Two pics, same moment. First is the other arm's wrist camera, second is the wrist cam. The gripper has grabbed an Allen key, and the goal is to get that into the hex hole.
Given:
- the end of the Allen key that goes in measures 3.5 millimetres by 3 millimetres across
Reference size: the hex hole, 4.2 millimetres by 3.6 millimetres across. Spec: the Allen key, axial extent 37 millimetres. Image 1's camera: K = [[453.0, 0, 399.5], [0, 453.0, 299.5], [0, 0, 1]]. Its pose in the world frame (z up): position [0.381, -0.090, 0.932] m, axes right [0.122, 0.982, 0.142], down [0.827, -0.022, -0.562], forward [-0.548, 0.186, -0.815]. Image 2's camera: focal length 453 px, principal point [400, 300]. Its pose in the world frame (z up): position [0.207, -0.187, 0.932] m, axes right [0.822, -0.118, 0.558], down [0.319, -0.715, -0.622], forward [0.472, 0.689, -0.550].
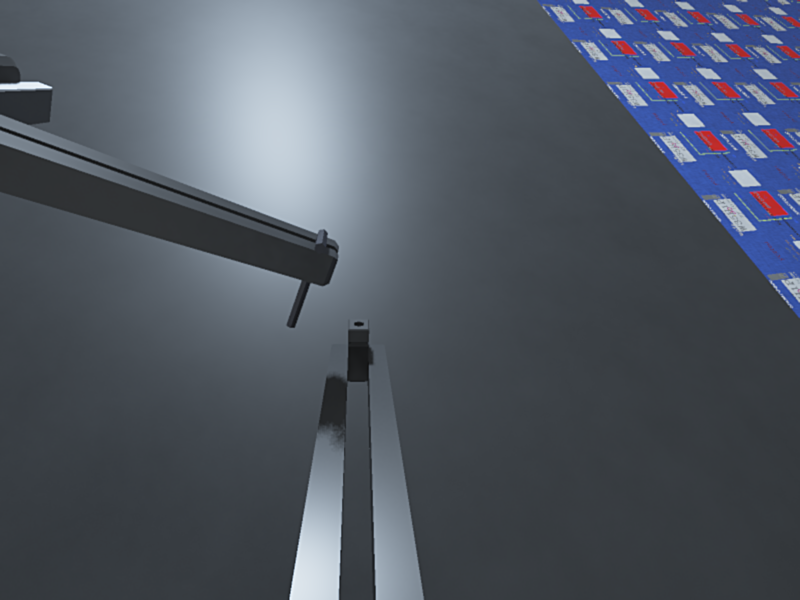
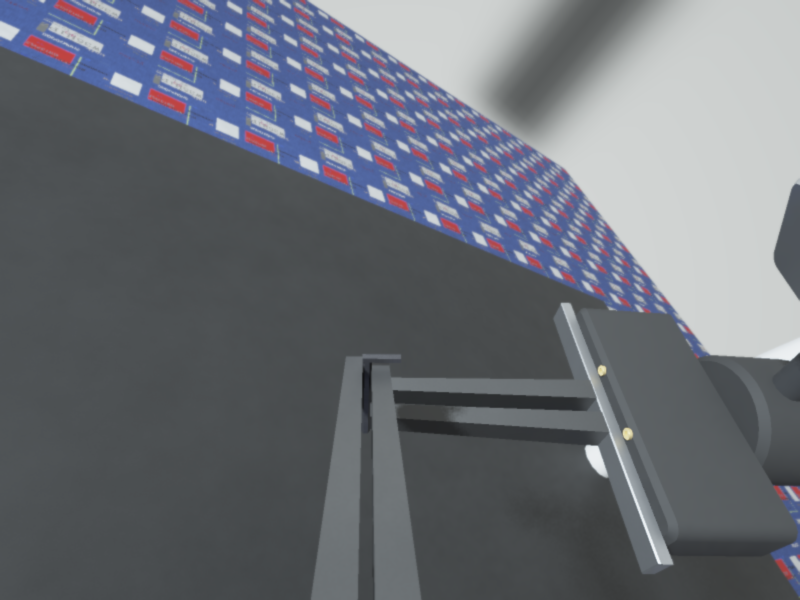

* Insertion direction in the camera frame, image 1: [-0.06, 0.90, 0.43]
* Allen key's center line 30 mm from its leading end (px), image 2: [367, 369]
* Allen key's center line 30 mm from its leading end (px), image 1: [317, 249]
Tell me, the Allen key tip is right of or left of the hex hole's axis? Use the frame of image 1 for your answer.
Left
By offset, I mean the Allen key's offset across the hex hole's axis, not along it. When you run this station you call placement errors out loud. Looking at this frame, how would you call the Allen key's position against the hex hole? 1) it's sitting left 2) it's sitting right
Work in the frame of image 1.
1
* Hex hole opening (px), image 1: [358, 324]
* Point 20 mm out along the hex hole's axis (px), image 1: [360, 272]
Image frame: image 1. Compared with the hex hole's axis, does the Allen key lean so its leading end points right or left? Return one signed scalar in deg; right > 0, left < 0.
-19
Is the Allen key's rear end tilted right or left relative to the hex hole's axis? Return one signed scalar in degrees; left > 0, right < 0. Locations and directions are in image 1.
-19
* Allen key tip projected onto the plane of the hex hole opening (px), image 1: [290, 329]
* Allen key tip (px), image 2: [365, 431]
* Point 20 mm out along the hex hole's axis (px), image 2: [357, 354]
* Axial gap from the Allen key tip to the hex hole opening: 1.2 mm
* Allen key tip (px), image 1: [290, 325]
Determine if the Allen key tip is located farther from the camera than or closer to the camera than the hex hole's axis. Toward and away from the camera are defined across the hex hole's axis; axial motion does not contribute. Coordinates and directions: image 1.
Closer
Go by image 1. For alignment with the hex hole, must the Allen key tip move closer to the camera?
No
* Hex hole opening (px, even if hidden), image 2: [357, 382]
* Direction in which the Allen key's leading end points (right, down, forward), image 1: [-0.38, 0.85, 0.37]
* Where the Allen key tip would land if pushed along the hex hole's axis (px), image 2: [365, 432]
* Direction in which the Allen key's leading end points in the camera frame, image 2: [-0.05, 0.89, 0.45]
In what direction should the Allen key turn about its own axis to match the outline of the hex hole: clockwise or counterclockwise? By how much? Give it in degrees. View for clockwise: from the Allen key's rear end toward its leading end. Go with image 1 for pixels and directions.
Can't tell exactly from this view: probably between 21 degrees clockwise and 8 degrees counterclockwise. A closer look or another angle would help.
